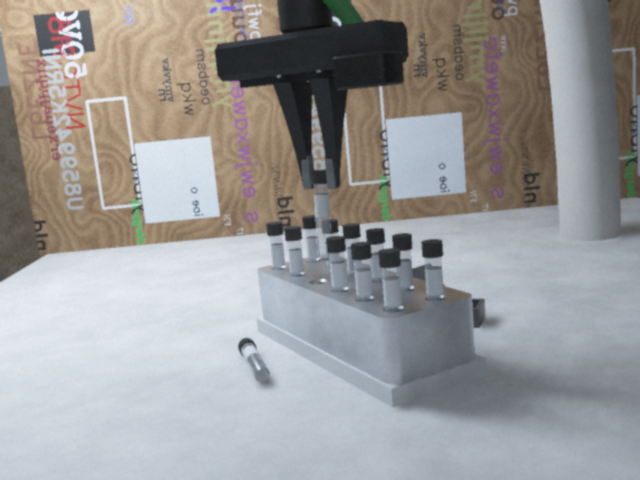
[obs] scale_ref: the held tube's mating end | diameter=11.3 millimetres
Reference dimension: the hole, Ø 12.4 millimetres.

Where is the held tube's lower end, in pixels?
(324, 259)
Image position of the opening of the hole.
(317, 281)
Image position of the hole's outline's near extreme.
(317, 283)
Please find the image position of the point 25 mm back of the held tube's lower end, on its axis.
(323, 228)
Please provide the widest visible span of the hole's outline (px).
16
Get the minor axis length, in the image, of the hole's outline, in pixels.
4
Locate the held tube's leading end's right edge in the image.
(330, 259)
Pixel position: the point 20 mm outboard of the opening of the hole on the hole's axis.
(315, 256)
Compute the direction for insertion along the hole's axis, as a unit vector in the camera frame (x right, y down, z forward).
[0.09, 0.98, 0.19]
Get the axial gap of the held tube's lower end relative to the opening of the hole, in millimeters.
14.5
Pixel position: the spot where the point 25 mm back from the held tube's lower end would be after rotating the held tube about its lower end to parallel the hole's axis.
(321, 228)
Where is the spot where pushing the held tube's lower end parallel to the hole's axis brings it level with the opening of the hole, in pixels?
(326, 277)
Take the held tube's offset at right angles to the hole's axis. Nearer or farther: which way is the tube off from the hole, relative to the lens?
Farther
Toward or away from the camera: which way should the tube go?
Toward the camera
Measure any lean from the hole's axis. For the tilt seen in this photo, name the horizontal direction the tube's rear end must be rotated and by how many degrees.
Left, 3°
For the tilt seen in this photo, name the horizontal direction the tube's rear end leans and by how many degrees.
Right, 3°
